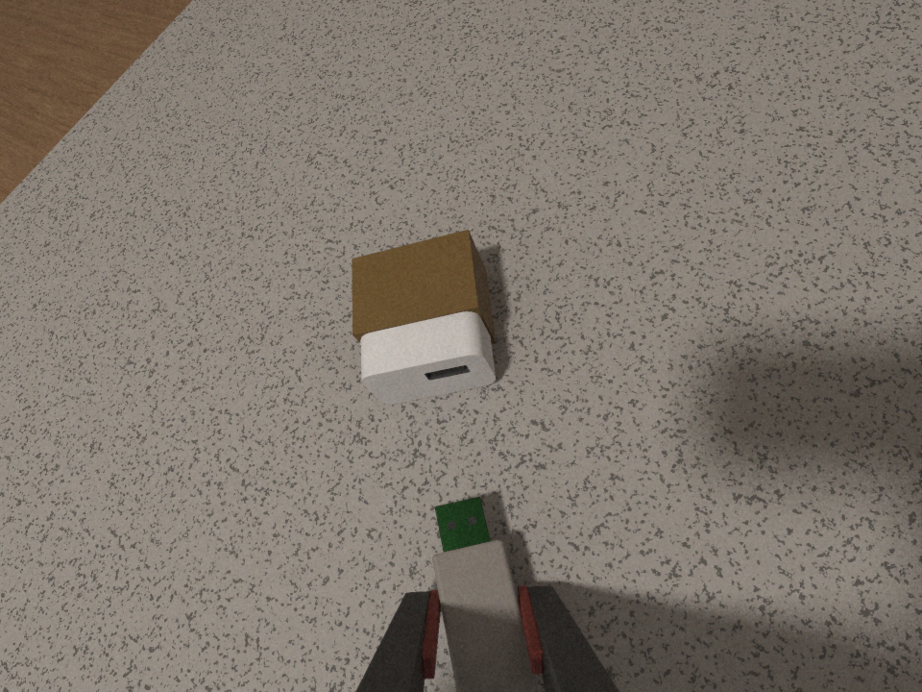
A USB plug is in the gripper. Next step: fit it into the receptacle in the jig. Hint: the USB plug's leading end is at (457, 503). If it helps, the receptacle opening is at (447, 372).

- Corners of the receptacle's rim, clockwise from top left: (423, 373), (466, 364), (470, 372), (429, 380)
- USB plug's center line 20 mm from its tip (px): (474, 583)
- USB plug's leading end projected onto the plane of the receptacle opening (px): (446, 376)
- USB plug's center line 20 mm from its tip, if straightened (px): (465, 585)
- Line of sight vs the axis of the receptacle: 64 deg

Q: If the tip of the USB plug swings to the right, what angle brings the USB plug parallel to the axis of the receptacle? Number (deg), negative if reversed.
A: 7

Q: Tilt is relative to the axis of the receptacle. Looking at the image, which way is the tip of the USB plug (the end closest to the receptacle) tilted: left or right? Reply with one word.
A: left
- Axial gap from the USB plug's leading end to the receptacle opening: 36.5 mm

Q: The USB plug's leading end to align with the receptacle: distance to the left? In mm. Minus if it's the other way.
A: -0.4

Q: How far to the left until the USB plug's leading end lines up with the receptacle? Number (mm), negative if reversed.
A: -0.4

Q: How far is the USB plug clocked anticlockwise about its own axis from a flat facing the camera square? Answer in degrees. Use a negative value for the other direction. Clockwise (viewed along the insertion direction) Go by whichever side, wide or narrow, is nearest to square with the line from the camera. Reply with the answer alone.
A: -1

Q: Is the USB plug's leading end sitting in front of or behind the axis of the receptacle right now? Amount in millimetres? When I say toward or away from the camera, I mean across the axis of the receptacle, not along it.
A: Behind, 2.3 mm

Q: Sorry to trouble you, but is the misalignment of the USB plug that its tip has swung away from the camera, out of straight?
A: Yes

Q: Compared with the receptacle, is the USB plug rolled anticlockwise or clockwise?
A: Clockwise
